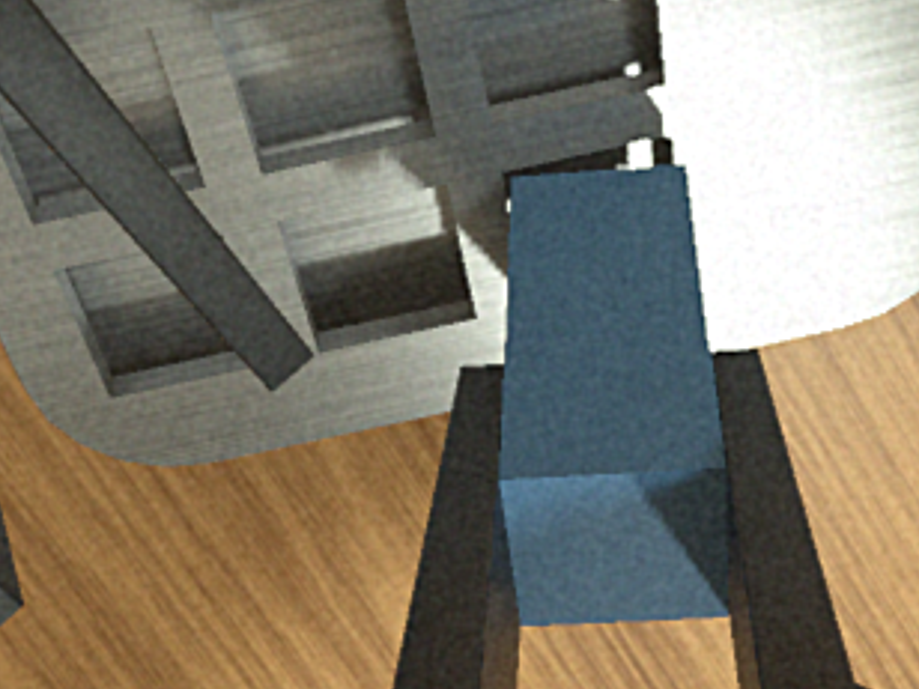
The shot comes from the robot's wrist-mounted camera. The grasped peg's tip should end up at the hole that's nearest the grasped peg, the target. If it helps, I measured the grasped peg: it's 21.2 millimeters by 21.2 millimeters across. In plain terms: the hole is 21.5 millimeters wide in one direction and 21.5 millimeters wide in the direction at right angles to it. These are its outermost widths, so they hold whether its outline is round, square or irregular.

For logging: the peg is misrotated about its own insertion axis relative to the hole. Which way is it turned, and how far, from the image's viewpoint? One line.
clockwise 3 degrees
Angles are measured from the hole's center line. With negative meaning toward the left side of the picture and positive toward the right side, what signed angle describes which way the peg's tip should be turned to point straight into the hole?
-9°
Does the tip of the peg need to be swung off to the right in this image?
No.
